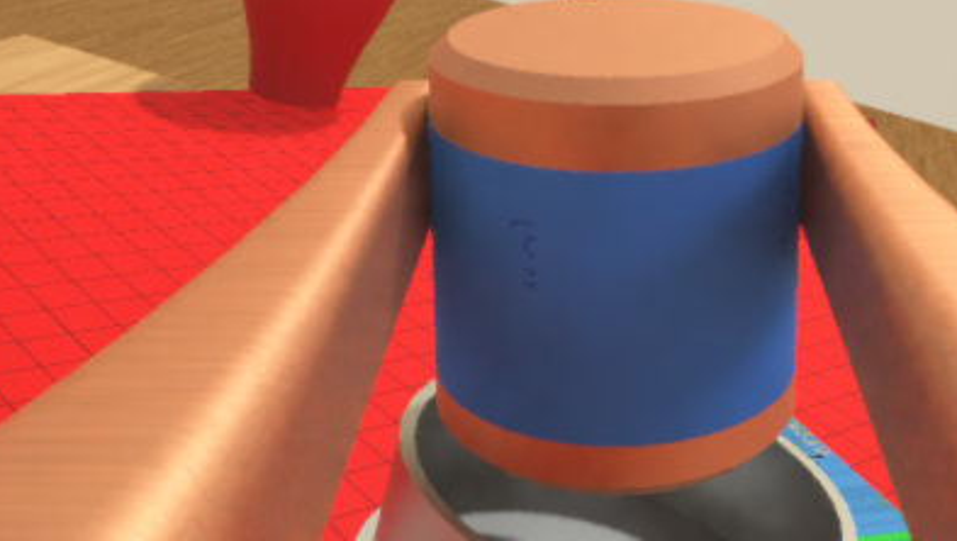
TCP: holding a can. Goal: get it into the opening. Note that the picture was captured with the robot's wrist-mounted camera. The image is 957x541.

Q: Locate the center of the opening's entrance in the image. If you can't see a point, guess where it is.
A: [629, 470]

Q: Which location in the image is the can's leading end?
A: [615, 405]

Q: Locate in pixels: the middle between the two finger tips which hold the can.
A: [616, 137]

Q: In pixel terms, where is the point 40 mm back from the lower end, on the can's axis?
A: [615, 47]

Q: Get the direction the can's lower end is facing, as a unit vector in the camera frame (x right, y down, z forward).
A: [0.00, 0.98, 0.18]

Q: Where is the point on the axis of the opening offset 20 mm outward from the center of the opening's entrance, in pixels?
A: [675, 297]

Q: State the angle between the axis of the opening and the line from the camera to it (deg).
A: 62°

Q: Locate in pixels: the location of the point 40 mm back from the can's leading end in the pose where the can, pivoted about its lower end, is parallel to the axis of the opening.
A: [707, 54]

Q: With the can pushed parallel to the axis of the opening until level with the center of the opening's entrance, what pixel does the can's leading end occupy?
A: [603, 451]

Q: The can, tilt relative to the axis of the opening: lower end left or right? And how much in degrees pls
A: right, 13°

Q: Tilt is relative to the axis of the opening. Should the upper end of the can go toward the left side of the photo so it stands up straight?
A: No

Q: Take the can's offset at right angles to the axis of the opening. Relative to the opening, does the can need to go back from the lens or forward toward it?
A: Forward toward the lens, 2.2 mm.

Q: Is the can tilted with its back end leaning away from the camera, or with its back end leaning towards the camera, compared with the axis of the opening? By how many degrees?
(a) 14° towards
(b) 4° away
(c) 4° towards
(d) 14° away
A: c

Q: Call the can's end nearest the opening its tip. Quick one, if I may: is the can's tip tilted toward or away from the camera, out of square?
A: Away

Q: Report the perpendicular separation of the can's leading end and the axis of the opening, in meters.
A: 0.0039 m
